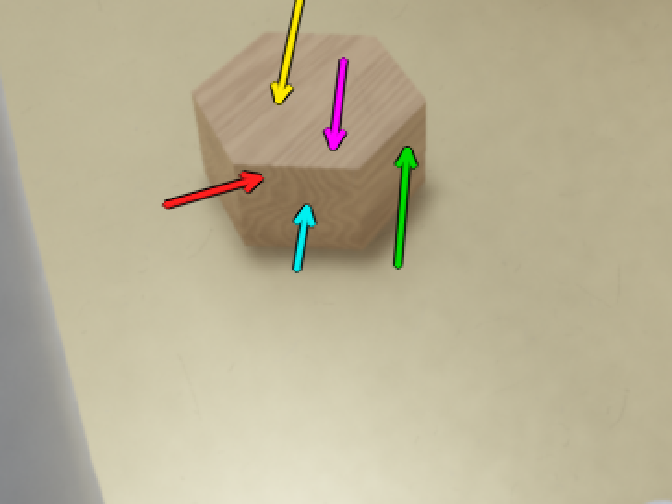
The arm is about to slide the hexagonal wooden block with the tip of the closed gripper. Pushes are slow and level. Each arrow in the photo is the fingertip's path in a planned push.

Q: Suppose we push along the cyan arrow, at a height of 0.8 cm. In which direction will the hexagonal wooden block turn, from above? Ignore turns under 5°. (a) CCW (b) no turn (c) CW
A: b
